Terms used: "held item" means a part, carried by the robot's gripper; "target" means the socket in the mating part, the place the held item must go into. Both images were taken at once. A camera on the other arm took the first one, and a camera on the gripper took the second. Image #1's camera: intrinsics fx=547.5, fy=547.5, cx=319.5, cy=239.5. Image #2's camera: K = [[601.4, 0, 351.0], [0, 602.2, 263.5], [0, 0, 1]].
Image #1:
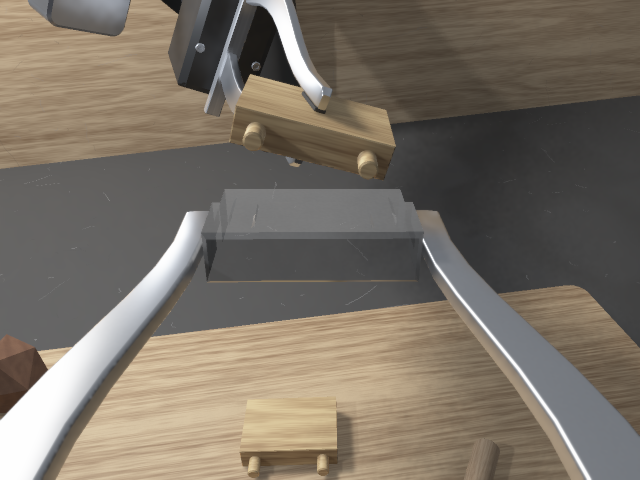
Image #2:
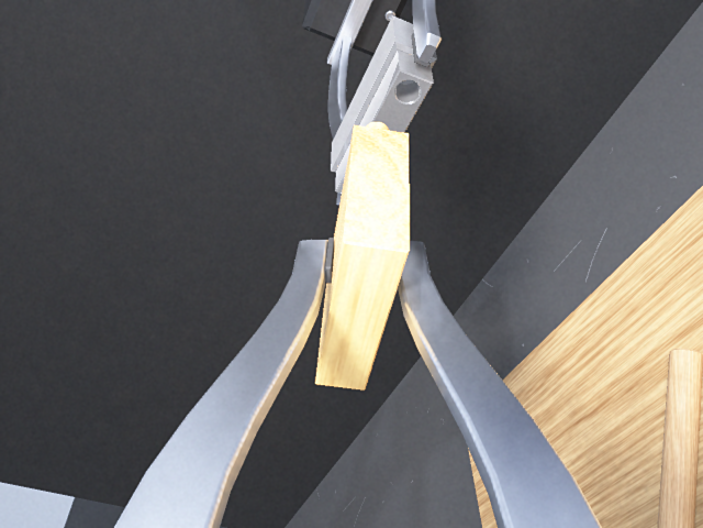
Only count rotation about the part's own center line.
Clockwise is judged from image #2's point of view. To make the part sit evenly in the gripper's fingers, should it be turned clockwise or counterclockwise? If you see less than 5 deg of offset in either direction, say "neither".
Counterclockwise
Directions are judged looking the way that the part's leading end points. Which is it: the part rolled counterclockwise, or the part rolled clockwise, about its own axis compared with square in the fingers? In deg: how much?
Clockwise, 9 deg
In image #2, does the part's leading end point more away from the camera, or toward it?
Away
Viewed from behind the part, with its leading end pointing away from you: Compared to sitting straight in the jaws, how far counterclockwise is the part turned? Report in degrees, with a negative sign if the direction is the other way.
-9
